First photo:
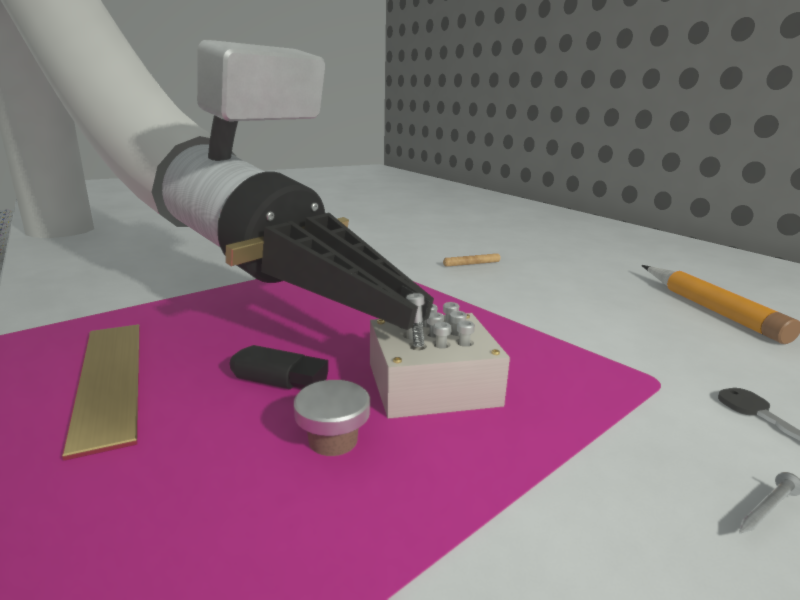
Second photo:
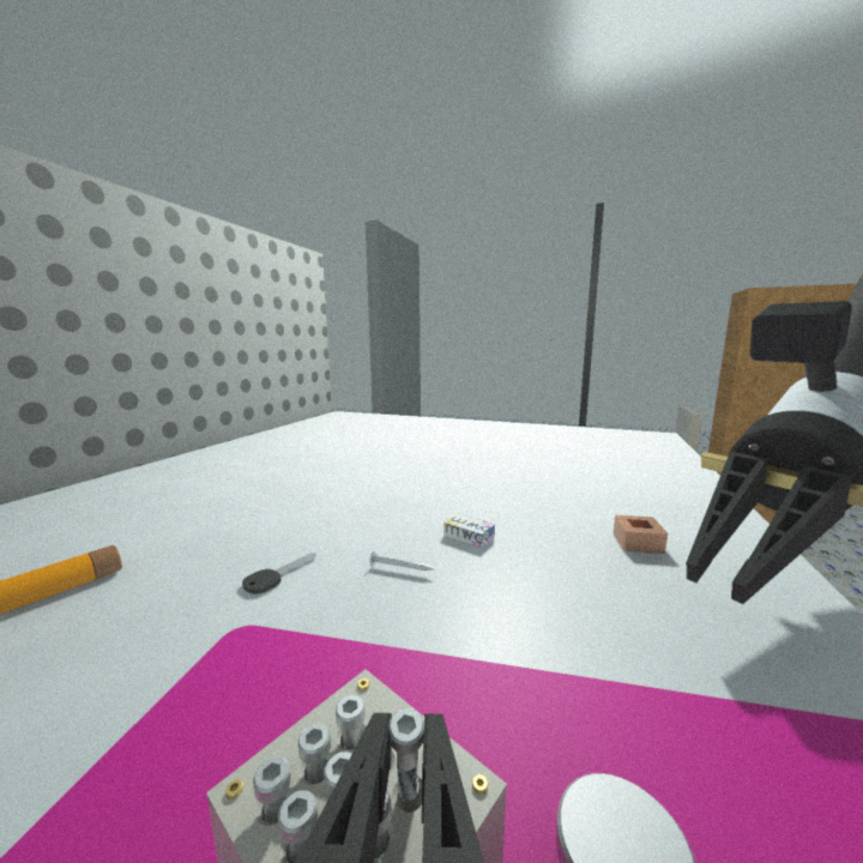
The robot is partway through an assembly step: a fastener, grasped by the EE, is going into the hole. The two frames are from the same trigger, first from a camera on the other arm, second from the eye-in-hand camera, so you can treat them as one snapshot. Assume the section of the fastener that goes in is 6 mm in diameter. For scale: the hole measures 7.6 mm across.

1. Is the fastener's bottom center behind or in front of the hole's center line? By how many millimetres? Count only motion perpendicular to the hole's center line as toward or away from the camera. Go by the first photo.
0.0 mm
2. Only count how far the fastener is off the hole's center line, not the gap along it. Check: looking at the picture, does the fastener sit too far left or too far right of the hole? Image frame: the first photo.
Too far right
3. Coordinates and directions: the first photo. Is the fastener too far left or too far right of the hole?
right
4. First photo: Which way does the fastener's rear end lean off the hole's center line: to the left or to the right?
left
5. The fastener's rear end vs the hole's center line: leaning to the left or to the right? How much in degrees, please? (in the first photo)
left, 7 degrees
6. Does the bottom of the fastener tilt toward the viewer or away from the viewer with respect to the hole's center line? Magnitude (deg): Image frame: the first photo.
toward, 4 degrees
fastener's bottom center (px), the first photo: (419, 345)
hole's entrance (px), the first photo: (417, 345)
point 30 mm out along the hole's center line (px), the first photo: (419, 293)
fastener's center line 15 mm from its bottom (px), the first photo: (416, 318)
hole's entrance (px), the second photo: (410, 793)
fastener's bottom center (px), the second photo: (408, 789)
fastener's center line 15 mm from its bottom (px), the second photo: (407, 755)
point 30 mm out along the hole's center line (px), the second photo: (408, 706)
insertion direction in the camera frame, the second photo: [0.00, 0.98, 0.22]
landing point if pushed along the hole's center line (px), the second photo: (408, 790)
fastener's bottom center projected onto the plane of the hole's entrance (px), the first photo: (419, 346)
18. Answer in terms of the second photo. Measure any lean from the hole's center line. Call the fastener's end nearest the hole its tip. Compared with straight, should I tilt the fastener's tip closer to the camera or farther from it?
Closer to the camera.
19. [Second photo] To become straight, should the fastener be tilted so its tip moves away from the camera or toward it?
It should be tilted so its tip moves toward the camera.
